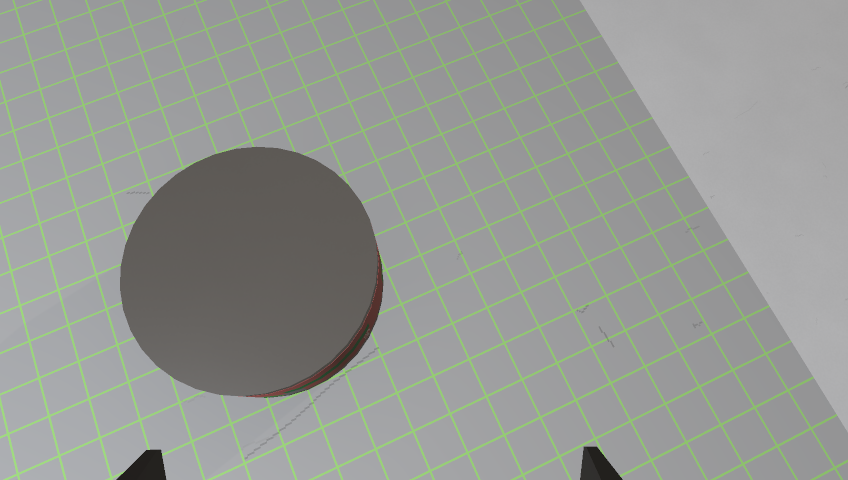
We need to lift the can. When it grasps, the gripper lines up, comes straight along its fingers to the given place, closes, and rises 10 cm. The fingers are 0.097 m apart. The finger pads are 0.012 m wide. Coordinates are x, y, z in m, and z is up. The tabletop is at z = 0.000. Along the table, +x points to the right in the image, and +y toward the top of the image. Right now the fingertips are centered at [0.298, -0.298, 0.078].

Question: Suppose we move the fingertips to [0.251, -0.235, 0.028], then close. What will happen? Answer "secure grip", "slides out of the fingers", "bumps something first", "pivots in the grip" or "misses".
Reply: secure grip

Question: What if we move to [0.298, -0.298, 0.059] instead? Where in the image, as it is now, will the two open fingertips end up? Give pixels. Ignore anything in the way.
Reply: [195, 459] and [561, 456]

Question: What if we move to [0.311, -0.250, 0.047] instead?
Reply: [269, 288] and [584, 286]

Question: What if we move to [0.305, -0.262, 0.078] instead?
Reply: [211, 310] and [599, 308]
